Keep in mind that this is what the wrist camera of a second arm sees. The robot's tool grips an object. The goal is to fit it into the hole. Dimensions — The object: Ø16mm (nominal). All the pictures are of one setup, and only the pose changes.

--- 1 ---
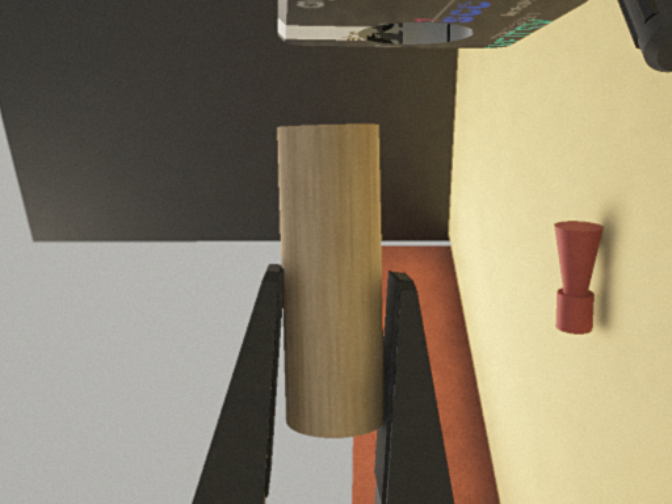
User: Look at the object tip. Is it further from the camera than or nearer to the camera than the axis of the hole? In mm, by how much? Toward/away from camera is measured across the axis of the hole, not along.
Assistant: further, 10.5 mm

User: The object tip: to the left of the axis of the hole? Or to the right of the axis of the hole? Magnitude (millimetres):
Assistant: left, 12.8 mm

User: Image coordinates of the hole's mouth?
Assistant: (414, 34)

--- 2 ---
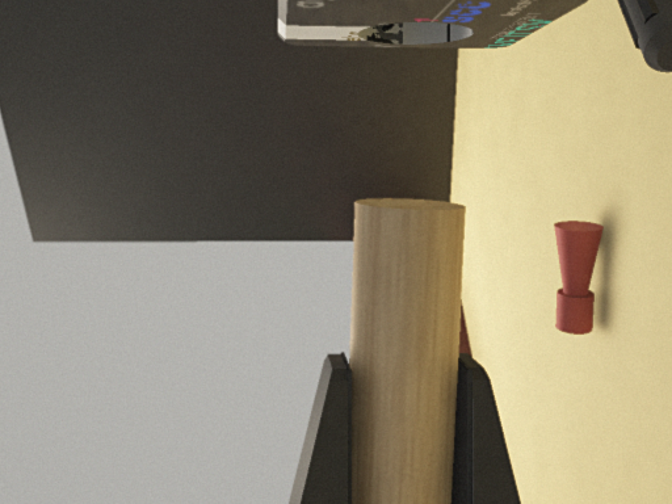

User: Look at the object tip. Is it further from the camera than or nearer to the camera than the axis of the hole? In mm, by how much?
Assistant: further, 1.9 mm

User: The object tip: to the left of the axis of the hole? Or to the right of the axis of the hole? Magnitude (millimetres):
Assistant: left, 0.4 mm

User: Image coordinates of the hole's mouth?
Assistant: (414, 34)

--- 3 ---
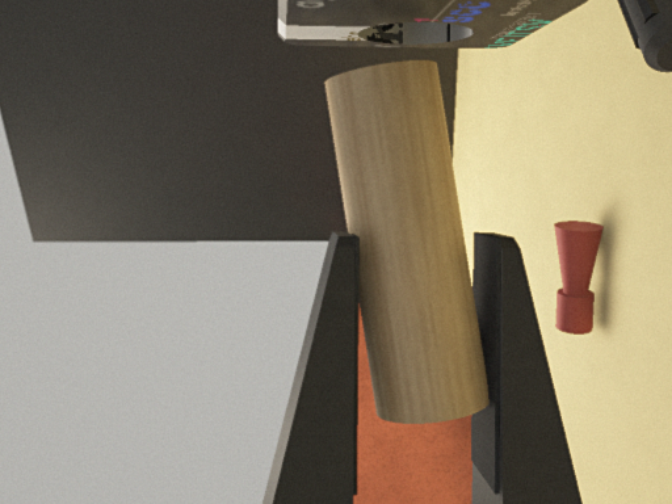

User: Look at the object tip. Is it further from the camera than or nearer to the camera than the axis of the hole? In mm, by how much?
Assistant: nearer, 1.2 mm

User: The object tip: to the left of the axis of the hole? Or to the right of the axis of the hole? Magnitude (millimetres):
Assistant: left, 4.8 mm

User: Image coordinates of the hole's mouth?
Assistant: (414, 34)
